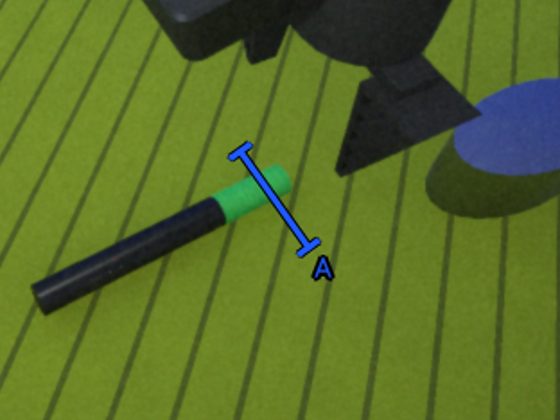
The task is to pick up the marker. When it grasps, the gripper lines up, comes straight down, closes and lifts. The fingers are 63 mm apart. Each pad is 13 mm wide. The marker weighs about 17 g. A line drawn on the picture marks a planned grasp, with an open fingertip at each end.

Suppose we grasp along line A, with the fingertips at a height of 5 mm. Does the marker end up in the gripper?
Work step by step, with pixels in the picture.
Open fingertips: (240, 151) and (308, 247)
Way in: clear.
The fingers overlap it by 11 mm from their tips.
Width at the pads: 15 mm
Once gripped, the pads press on it head-on.
Weight: about 17 g
Center of mass: (166, 236), 61 mm horizontally from the middle of where it's gripped
The pads can hold that.
Answer: Yes
